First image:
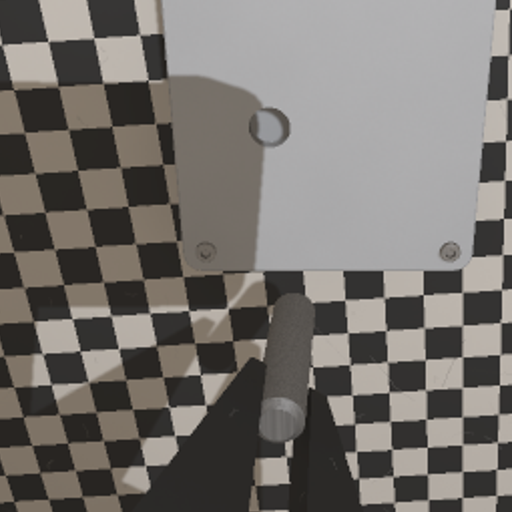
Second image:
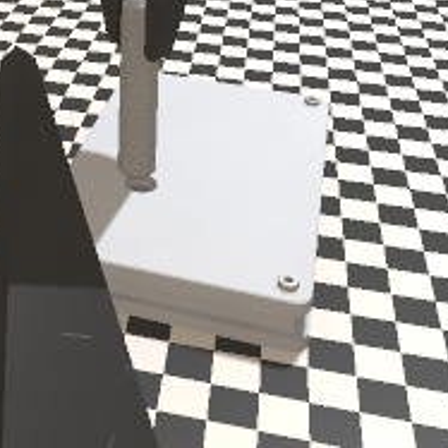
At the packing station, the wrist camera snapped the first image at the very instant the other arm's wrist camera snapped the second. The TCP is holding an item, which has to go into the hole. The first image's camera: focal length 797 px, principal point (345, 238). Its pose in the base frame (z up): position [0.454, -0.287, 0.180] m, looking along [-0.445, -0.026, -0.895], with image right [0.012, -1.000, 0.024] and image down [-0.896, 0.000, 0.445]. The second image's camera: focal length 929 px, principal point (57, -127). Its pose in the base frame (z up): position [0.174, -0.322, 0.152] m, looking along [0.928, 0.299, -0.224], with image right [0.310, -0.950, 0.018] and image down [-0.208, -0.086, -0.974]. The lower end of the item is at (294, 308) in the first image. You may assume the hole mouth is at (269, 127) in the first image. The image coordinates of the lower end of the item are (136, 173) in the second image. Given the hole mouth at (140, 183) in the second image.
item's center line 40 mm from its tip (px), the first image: (278, 417)
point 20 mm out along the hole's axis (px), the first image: (263, 160)
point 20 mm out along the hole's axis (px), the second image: (143, 115)
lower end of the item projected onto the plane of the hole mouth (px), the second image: (132, 258)
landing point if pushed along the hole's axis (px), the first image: (297, 259)
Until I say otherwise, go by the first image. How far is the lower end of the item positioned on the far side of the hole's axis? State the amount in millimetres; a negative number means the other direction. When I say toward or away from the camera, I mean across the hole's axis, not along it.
31.4
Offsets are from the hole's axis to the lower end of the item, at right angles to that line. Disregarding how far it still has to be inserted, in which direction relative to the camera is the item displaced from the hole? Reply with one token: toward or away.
away
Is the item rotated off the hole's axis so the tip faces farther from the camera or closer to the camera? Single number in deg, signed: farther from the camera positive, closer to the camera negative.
5
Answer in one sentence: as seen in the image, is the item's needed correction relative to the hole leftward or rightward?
Its needed correction is leftward.
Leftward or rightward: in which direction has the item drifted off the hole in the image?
Rightward
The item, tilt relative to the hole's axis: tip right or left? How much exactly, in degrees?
right, 2°
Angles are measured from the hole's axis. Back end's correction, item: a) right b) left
a
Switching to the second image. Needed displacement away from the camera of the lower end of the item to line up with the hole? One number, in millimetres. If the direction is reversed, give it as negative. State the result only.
32.9
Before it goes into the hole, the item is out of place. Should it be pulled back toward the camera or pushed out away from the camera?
Pushed out
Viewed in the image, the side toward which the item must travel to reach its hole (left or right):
Right
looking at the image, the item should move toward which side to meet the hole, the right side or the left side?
the right side
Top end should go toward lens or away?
toward
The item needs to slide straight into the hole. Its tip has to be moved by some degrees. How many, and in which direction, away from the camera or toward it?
5 degrees, away from the camera.
